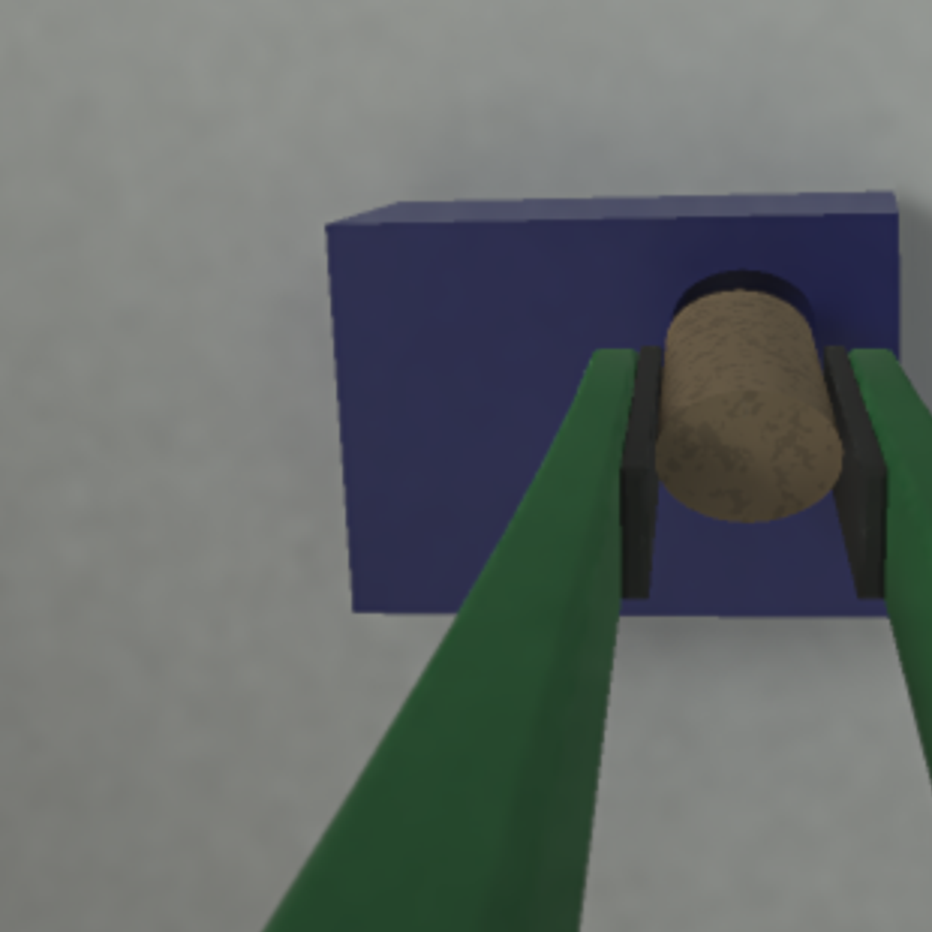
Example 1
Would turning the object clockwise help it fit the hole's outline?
No.
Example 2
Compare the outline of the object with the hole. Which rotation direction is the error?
Clockwise
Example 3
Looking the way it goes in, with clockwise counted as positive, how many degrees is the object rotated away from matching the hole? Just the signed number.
+2
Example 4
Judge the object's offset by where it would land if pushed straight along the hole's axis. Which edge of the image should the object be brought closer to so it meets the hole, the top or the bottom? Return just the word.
top
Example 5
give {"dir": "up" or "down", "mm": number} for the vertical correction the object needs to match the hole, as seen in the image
{"dir": "up", "mm": 1.3}
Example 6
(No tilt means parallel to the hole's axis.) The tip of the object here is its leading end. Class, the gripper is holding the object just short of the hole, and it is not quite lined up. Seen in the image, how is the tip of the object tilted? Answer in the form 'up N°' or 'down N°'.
up 4°
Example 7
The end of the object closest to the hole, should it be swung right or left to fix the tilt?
It should be swung right.
